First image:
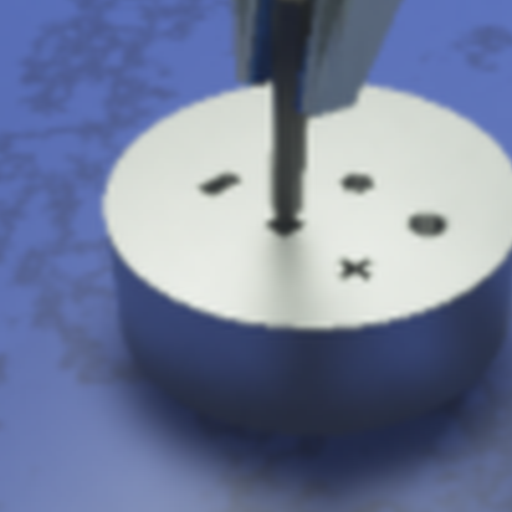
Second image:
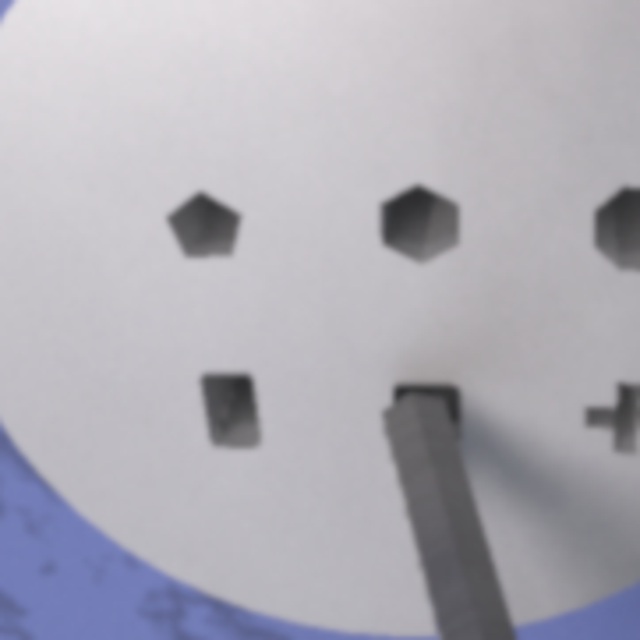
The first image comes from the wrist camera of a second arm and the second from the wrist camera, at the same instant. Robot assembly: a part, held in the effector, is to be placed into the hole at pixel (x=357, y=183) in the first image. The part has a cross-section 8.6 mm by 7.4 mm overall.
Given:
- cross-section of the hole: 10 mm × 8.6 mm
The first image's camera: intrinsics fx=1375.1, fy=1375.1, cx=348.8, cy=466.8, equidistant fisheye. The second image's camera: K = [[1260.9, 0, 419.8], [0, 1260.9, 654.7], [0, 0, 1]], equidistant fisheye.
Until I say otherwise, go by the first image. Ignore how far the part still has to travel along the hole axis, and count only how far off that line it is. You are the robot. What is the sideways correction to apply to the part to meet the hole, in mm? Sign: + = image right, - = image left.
+17 mm

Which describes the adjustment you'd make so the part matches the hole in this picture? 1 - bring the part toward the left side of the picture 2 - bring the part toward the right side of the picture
2

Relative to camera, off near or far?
Near

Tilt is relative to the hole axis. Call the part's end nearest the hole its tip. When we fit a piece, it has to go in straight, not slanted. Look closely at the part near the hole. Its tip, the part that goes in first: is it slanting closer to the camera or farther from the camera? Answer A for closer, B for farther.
B

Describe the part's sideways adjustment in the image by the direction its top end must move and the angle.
Left, 2°

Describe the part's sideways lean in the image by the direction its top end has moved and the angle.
Right, 2°

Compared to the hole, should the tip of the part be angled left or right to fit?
Right.
